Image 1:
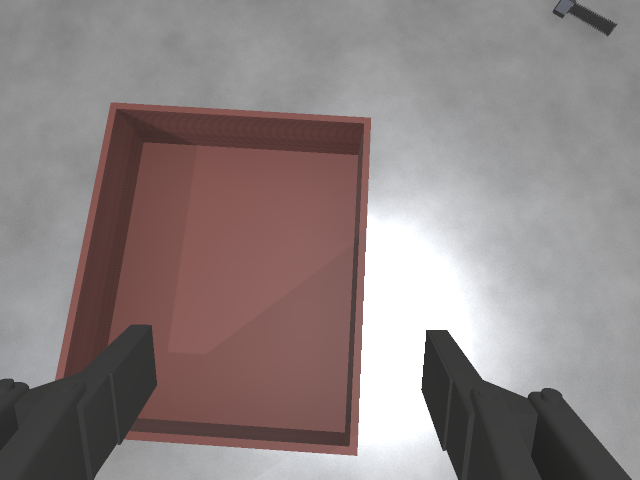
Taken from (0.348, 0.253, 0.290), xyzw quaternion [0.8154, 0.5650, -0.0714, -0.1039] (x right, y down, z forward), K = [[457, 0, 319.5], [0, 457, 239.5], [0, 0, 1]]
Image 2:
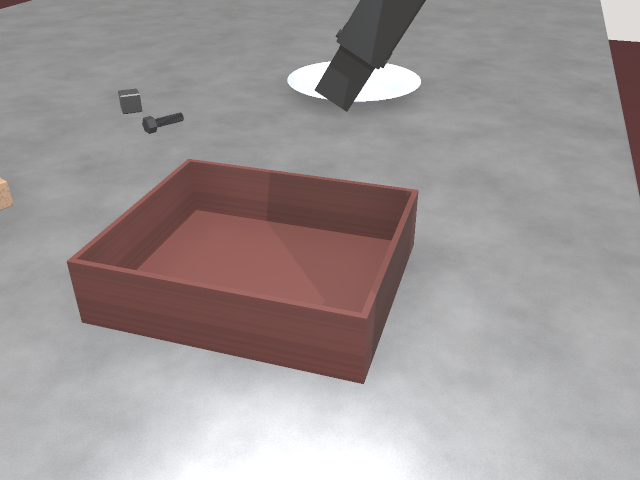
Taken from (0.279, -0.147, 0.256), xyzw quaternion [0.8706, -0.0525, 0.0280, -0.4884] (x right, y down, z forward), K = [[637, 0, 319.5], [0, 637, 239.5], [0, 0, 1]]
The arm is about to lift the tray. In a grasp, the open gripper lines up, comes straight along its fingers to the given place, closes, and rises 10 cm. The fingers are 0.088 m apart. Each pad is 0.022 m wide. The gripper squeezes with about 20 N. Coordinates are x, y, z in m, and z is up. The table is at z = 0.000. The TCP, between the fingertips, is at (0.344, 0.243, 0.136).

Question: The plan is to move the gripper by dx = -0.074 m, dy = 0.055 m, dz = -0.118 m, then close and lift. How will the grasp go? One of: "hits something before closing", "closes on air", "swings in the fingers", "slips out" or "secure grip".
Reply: secure grip
